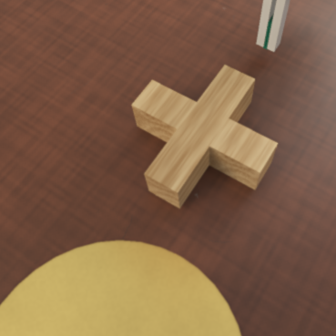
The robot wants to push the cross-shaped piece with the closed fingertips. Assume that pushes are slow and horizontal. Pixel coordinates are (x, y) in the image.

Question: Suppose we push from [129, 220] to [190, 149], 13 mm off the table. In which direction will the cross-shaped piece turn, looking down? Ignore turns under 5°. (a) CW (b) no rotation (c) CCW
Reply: b
